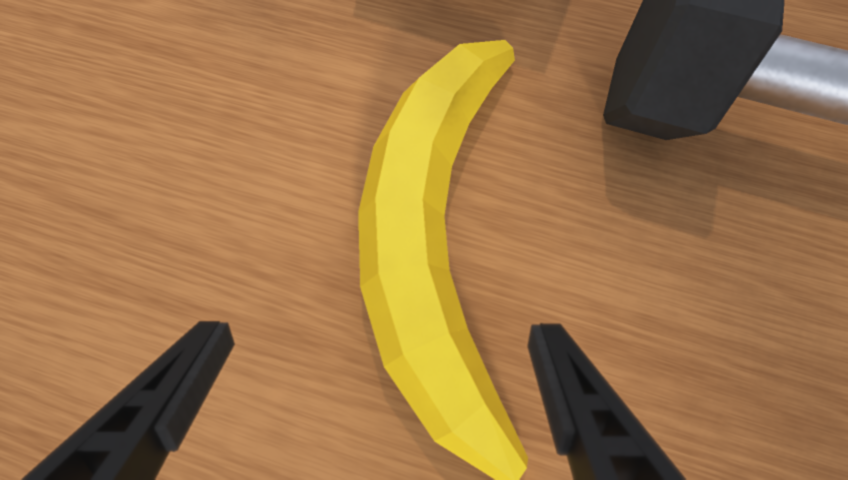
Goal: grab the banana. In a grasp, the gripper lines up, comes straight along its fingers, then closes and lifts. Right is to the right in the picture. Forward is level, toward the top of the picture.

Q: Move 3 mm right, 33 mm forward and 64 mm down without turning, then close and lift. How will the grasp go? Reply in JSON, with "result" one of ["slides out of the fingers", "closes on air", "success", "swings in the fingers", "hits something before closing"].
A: {"result": "success"}

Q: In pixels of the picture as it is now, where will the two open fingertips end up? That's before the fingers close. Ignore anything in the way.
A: (323, 264) and (490, 265)

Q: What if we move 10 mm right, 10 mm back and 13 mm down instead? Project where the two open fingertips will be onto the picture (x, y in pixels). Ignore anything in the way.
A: (292, 379) and (562, 381)

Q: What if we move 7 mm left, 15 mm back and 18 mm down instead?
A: (228, 402) and (489, 404)

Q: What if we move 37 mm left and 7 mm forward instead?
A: (72, 300) and (360, 302)

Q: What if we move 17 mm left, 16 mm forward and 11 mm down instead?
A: (193, 276) and (445, 277)

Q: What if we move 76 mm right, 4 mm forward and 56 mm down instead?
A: (521, 339) and (708, 340)
